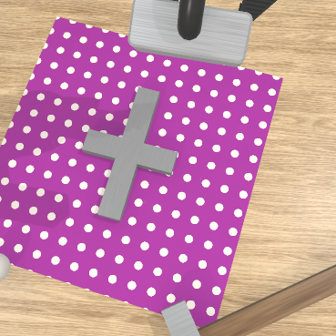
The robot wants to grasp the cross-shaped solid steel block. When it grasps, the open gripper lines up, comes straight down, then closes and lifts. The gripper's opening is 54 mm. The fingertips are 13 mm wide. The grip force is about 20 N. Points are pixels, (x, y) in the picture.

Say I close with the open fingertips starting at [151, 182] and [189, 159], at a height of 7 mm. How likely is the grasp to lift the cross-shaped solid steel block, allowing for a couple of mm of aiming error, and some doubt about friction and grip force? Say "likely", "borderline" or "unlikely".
unlikely
